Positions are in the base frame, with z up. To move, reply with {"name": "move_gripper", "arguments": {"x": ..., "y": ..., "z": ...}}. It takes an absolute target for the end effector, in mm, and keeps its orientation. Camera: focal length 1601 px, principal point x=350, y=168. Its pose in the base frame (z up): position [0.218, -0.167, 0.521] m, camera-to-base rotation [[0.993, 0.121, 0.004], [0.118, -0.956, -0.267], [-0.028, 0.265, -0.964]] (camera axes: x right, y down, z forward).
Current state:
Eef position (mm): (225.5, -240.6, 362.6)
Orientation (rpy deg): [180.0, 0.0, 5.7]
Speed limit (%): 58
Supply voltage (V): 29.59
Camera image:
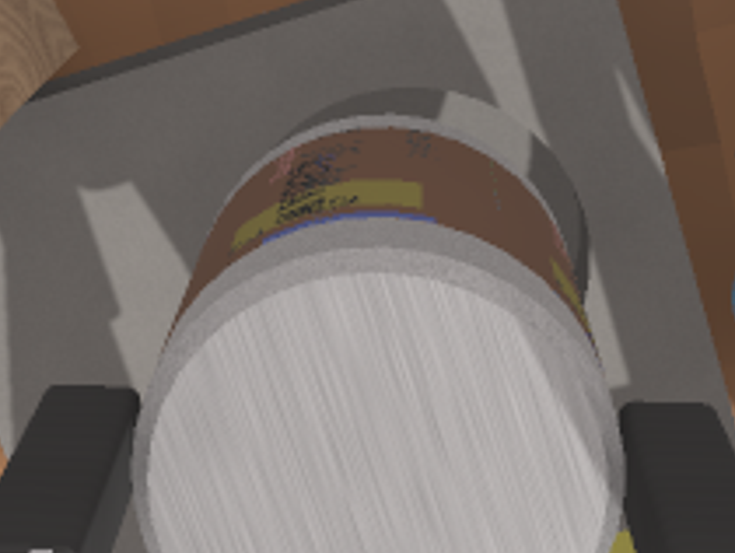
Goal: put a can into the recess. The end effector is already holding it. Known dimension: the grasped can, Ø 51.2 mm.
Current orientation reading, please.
[180.0, 0.0, 5.7]

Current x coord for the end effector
225.5 mm

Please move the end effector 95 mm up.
{"name": "move_gripper", "arguments": {"x": 225.5, "y": -240.6, "z": 457.6}}

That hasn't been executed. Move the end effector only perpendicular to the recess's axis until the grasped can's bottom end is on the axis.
{"name": "move_gripper", "arguments": {"x": 229.0, "y": -240.0, "z": 362.6}}
